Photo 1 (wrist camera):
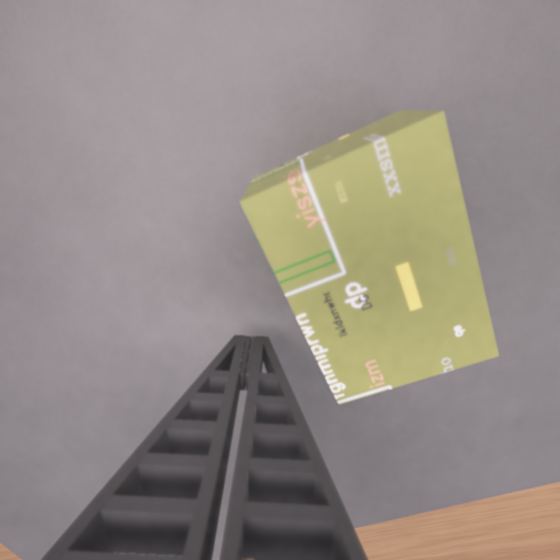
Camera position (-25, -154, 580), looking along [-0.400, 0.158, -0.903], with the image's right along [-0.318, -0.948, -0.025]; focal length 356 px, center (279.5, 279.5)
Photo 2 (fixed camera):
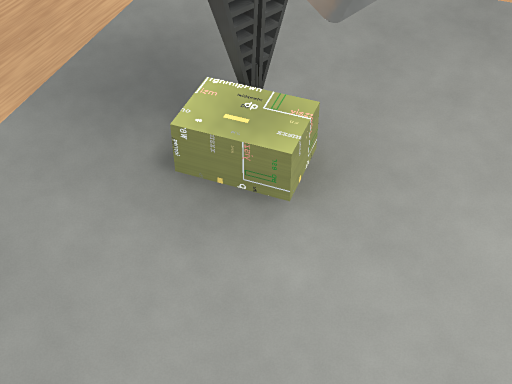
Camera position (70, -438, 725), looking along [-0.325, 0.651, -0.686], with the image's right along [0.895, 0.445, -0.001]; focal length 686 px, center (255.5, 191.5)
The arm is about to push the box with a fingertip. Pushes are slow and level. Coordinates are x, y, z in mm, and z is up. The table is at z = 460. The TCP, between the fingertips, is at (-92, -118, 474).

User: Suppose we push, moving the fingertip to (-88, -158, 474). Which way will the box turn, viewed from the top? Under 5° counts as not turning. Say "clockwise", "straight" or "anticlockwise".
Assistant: anticlockwise

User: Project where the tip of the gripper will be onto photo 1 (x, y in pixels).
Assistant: (359, 304)

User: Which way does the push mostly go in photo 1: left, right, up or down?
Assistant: right

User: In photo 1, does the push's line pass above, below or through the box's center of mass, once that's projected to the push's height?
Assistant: Below it
